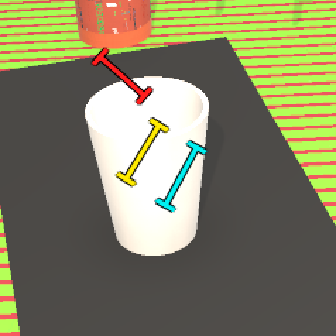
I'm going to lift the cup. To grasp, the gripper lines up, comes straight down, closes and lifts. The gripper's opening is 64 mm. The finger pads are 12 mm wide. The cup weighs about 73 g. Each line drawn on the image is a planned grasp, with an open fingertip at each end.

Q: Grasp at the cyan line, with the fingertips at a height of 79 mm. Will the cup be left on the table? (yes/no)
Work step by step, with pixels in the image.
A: Open fingertips: [165, 205] and [196, 147]
Way in: a finger hits the cup at [202, 121].
Answer: yes
